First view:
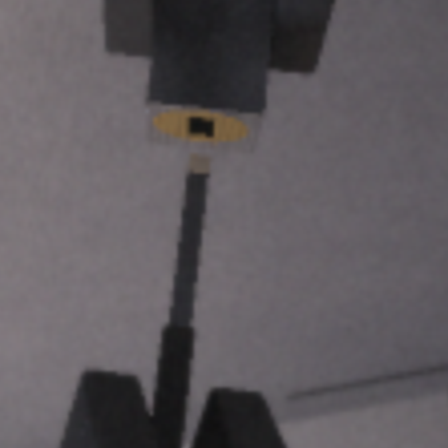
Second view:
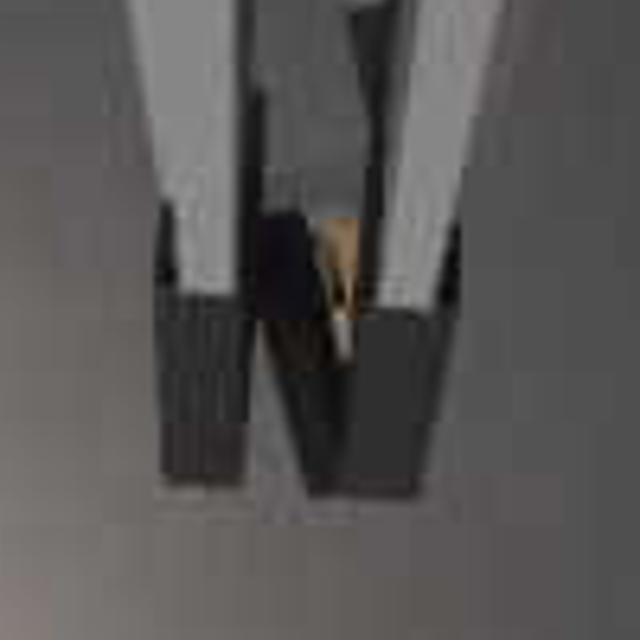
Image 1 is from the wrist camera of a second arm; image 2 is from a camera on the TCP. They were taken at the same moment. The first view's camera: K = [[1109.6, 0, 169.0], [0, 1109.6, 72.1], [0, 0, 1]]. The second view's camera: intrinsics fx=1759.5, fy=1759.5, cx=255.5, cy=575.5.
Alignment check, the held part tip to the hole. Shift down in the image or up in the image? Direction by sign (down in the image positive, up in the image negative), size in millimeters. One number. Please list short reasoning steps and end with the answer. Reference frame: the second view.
Tip at (318,250), hole at (326,277)
Gap along the axis ≈ 5.5 mm
Pushed straight in, it lands at (319,237)
Its miss has a component of 39.5 px up in the image
Scale that way ≈ 8.99 px/mm
Offset = 39.5 / 8.99 = 4.4 mm
Answer: 4.4
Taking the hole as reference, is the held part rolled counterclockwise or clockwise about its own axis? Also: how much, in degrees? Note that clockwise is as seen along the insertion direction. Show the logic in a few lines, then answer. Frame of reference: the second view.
Across its tip, its midline runs from (306,253) to (331,247)
Matched to the hole, that would run from (306,253) to (331,247)
So it's rolled about 0°
Answer: 0°
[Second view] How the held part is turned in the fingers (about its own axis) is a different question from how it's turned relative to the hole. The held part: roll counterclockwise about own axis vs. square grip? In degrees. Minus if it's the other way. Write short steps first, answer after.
Across its tip, its midline runs from (306,253) to (331,247)
Square in the fingers, that would run from (305,249) to (331,251)
So it's rolled about 18° counterclockwise
Answer: 18
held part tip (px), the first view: (200,156)
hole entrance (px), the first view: (200,126)
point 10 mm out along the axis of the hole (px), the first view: (192,200)
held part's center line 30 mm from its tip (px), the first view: (170,403)
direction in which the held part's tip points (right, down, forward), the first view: [0.12, -0.93, 0.34]
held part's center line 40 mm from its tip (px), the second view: (303,377)
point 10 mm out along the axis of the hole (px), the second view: (324,303)
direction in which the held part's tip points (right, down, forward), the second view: [0.06, -0.44, 0.90]
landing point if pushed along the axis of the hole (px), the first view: (204,116)
